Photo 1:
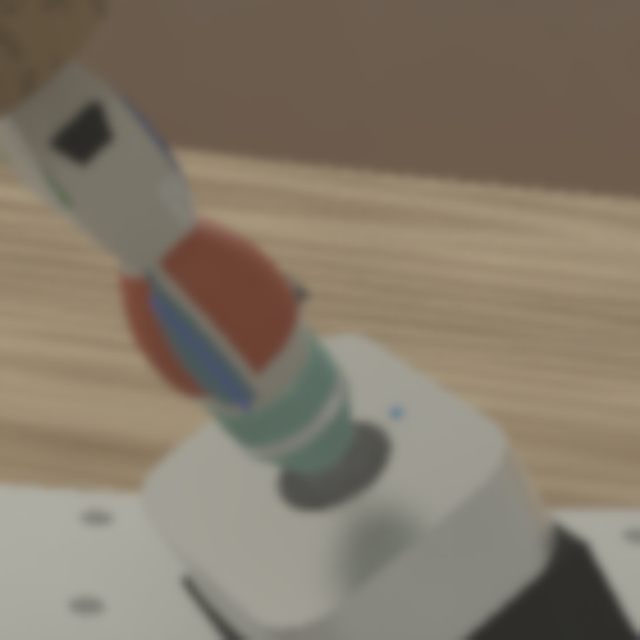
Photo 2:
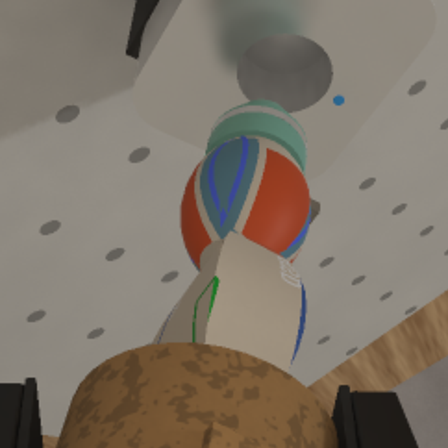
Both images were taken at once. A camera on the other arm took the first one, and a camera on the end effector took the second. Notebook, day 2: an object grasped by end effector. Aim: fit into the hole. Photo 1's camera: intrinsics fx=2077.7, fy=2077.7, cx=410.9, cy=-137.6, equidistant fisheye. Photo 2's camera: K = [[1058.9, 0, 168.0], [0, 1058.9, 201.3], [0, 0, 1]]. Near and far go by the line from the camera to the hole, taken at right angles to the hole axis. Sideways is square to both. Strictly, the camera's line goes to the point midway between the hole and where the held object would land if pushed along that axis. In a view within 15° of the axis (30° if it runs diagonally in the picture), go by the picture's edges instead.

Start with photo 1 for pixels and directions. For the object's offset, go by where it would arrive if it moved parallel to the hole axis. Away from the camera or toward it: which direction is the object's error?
Toward the camera.
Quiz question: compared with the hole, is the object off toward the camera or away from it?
Toward it
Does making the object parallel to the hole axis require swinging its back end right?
Yes
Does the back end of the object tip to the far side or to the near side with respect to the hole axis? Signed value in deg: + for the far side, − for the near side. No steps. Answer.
0
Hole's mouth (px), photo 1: x=334, y=465
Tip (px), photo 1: x=322, y=445
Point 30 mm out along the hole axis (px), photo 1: x=238, y=309
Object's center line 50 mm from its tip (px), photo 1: x=109, y=188
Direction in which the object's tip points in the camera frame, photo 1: [0.49, 0.76, 0.43]
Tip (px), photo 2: x=262, y=121
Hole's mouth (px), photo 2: x=284, y=74
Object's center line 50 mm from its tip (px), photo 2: x=226, y=312
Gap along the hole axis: 8.4 mm
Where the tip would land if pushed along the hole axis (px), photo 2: x=263, y=94
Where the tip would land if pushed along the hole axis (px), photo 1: x=348, y=487
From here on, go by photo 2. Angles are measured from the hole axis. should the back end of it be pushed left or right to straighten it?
right
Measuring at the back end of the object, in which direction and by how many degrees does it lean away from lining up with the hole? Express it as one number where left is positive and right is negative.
+5°
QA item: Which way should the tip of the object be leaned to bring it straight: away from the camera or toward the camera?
The tip should be leaned 4° toward the camera.
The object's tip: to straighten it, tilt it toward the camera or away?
Toward, by 4°.
